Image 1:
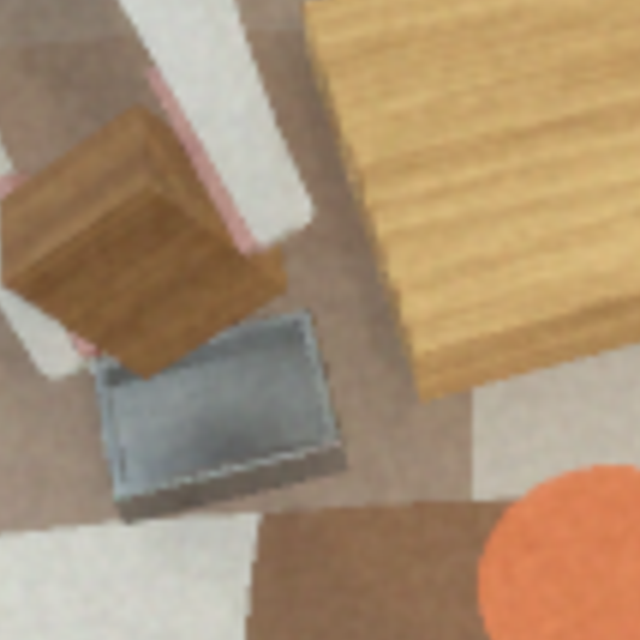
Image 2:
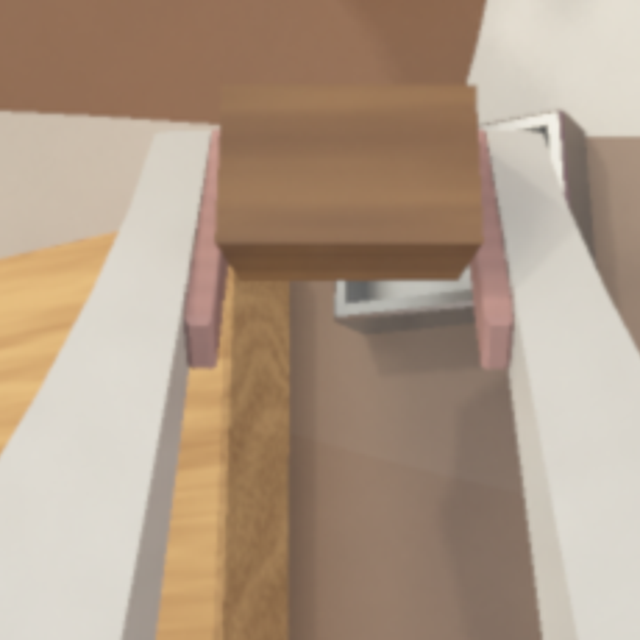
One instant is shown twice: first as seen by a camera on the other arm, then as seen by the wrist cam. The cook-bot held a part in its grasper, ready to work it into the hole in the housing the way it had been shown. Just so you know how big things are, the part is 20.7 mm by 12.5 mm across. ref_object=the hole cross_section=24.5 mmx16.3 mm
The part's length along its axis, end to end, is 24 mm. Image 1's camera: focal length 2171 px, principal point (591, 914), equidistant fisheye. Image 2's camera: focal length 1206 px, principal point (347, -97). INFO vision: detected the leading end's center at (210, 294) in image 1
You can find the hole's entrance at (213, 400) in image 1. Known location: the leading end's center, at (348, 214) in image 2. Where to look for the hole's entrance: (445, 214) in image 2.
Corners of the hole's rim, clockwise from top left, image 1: (102, 368), (300, 319), (327, 434), (124, 484)
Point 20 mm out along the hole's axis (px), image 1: (187, 312)
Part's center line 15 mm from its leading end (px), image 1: (123, 232)
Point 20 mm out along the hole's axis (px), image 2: (353, 154)
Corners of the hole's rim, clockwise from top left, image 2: (349, 159), (548, 124), (558, 278), (345, 304)
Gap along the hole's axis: 0.0160 m
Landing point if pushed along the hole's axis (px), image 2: (423, 257)
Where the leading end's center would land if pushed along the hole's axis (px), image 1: (229, 365)
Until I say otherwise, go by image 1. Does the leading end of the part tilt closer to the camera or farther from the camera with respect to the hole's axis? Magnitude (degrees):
11.4 degrees closer
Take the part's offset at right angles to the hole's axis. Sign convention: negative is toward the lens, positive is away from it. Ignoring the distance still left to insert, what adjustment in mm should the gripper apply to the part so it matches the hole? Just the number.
-4.1
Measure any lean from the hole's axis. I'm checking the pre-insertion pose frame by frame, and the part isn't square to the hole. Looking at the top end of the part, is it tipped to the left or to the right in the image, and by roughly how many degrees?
To the left, about 29.2°
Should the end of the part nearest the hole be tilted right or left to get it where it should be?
left
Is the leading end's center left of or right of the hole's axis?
Right
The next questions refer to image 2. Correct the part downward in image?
No
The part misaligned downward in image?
Yes
